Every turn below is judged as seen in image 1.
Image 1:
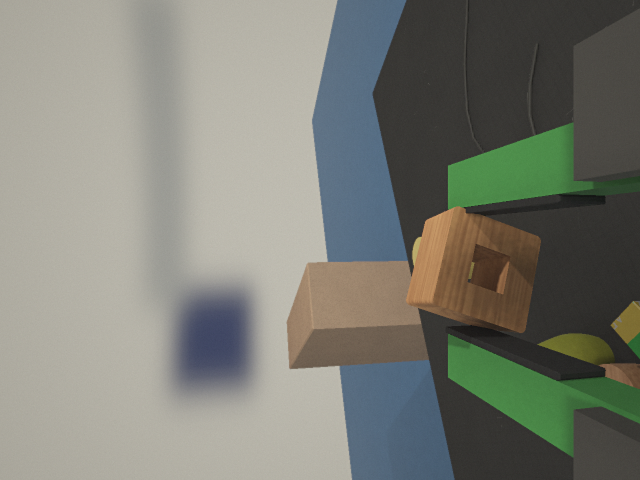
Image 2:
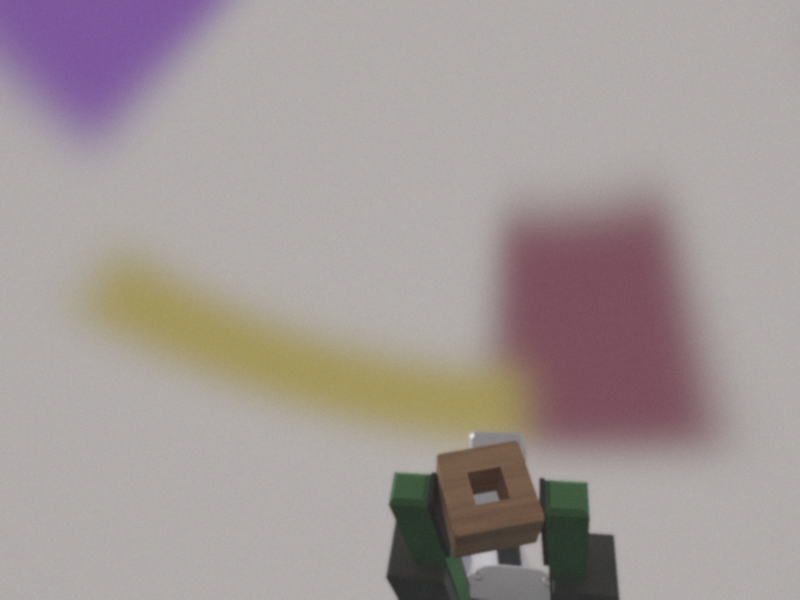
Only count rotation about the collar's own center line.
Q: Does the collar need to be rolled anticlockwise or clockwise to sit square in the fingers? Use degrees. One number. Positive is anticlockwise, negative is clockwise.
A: +19
